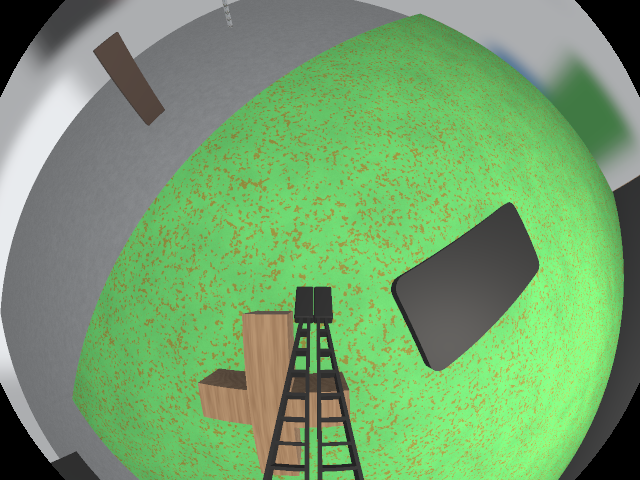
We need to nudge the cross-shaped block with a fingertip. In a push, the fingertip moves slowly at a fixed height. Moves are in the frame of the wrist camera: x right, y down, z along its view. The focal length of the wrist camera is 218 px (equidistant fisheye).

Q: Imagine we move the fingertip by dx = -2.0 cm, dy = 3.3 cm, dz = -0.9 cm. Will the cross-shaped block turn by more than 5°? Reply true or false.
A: true
